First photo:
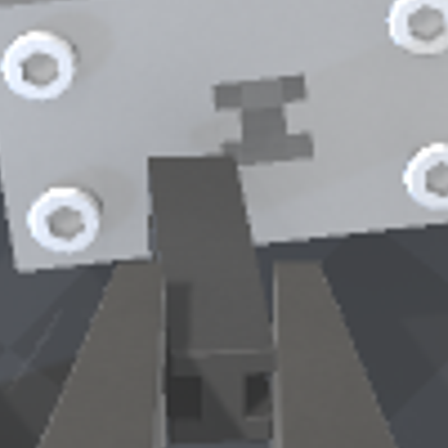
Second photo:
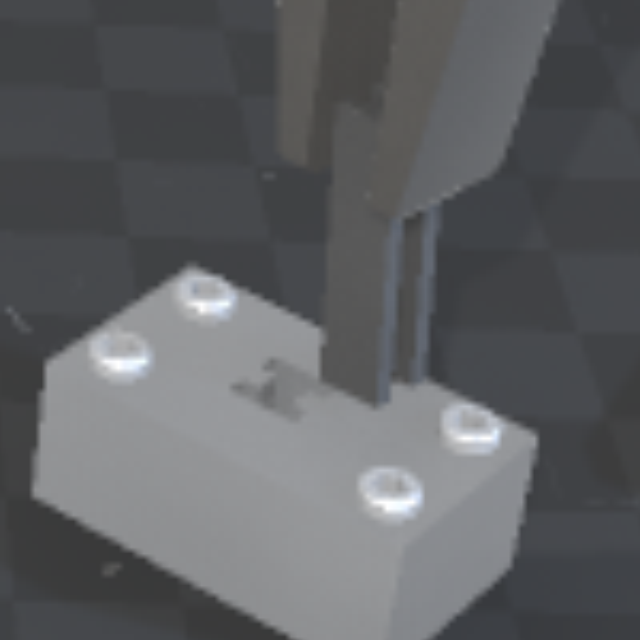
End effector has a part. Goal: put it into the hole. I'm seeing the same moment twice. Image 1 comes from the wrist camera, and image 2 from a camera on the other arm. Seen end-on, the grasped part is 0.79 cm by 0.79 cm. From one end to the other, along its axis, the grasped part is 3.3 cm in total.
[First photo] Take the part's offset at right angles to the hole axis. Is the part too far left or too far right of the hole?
left
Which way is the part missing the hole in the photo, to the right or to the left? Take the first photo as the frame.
It's missing it to the left.
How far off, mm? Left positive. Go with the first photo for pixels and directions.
6.5 mm
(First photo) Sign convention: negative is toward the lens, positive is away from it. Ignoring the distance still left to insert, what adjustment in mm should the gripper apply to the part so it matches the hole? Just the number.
-6.4
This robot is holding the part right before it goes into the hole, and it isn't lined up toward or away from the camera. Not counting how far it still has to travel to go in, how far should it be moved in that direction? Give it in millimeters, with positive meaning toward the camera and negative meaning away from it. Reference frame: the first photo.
+6.4 mm
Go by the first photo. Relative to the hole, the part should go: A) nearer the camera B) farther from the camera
A
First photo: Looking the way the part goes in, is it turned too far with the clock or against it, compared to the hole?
With it
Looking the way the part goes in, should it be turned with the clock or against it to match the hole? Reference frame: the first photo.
Against it
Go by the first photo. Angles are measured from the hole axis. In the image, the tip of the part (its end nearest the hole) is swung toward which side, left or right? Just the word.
left
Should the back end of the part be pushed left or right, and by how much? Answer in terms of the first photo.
Left, 5°
